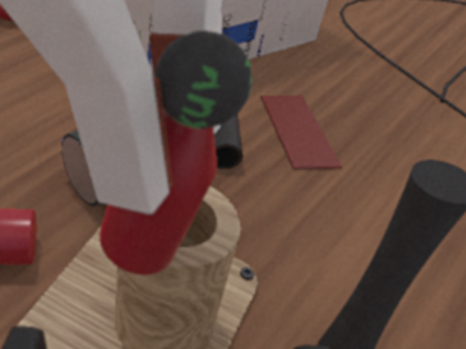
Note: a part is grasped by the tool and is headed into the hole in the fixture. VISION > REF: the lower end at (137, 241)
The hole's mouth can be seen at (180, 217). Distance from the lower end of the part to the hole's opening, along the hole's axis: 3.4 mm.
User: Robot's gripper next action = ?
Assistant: Tilt the part's top 10.3° to the left and 3.9° away from the viewer, pivoting on its lower end. Move the part 10.9 mm to the right and 13.7 mm away from the viewer. Then push it straight in.
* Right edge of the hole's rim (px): (217, 223)
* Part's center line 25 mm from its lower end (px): (161, 181)
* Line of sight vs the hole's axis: 42.9°
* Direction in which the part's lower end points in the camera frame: [-0.20, 0.68, 0.71]
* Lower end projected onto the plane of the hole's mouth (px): (136, 249)
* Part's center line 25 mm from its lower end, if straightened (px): (143, 173)
